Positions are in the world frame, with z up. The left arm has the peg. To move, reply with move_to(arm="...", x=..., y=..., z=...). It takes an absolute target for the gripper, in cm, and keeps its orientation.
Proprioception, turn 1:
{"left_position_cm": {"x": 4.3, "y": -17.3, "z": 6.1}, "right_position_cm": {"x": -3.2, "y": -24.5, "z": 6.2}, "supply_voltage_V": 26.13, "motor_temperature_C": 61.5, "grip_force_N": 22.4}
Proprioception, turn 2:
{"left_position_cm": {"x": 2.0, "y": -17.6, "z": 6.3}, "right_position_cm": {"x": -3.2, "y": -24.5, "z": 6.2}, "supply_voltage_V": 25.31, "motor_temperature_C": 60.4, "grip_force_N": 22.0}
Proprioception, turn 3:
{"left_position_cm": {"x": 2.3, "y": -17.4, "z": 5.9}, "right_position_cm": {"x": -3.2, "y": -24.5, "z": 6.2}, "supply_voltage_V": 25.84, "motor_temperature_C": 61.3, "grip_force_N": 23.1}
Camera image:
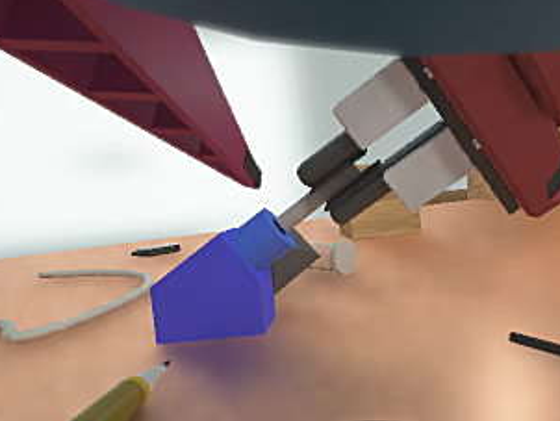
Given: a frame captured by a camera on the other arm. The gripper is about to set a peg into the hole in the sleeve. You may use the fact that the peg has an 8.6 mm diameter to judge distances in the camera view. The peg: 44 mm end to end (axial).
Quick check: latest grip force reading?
23.1 N
